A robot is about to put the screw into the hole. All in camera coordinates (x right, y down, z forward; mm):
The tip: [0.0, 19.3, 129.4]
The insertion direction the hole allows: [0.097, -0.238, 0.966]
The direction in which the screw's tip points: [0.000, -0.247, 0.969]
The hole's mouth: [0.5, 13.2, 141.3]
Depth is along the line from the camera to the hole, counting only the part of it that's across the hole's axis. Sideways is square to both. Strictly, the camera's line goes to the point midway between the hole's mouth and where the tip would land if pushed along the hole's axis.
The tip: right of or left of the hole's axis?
Right

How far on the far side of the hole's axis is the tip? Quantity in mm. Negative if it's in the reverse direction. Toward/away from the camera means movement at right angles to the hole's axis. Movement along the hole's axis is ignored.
2.8

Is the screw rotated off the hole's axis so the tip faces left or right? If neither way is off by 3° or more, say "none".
Left
